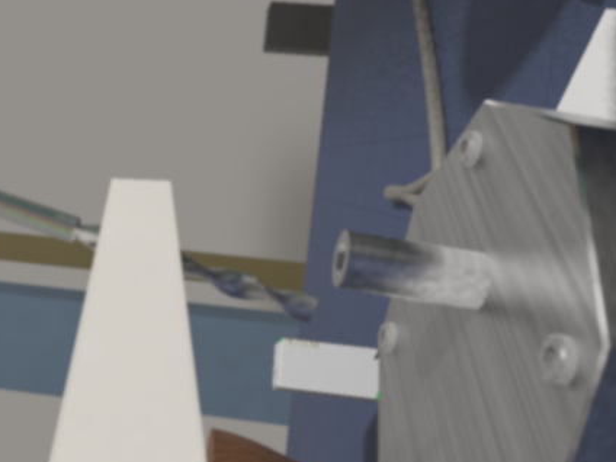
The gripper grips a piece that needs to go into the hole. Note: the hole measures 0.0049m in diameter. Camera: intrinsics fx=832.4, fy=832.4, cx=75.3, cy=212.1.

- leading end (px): x=313, y=310
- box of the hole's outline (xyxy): [336, 242, 345, 274]
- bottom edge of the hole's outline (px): x=338, y=274
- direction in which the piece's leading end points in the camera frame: [0.94, 0.32, -0.09]
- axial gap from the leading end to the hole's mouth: 6 mm
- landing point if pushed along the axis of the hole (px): x=362, y=319
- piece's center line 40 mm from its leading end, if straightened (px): x=11, y=257
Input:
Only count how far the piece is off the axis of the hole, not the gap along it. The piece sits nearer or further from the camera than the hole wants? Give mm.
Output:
Nearer, 17 mm.
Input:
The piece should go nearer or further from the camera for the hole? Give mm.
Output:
Further, 17 mm.
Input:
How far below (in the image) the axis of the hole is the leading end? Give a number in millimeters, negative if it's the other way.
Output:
8
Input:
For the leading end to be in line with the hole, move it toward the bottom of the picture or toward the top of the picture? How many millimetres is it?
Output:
up, 8 mm
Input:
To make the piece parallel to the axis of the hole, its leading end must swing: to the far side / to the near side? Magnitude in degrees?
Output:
0.0°
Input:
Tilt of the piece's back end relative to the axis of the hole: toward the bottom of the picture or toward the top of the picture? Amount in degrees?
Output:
up, 8.9°
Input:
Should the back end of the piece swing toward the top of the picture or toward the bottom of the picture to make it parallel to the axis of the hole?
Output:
down
